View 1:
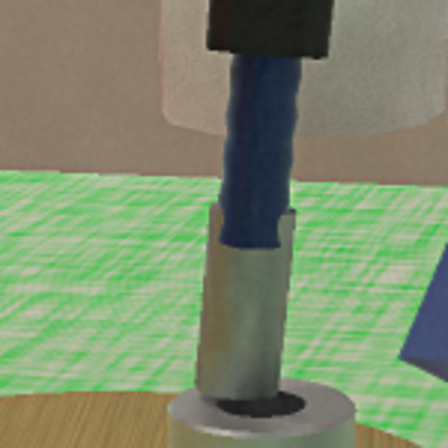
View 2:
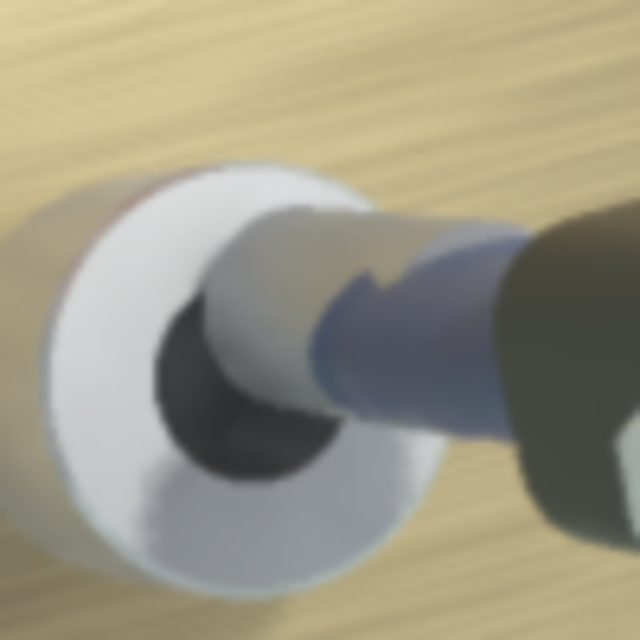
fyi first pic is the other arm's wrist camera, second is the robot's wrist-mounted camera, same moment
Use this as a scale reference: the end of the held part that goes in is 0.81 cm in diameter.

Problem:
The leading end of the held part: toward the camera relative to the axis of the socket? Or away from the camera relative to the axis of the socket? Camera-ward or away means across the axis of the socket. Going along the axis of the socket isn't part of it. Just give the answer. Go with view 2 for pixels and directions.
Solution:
Away
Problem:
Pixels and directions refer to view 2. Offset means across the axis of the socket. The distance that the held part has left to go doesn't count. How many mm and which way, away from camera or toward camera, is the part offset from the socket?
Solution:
2 mm away from the camera.
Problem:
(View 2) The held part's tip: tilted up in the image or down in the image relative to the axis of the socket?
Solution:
Up
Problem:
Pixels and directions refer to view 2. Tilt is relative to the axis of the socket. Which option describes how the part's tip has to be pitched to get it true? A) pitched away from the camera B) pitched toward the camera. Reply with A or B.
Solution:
A
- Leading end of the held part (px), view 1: [236, 390]
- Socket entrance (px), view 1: [261, 403]
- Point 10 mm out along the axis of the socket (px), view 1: [261, 301]
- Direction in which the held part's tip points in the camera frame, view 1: [-0.07, 0.96, 0.27]
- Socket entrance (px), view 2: [253, 379]
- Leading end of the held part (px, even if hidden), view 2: [292, 305]
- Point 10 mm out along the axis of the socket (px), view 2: [333, 379]
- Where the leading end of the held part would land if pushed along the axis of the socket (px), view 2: [288, 306]
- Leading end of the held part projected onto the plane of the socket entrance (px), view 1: [236, 396]
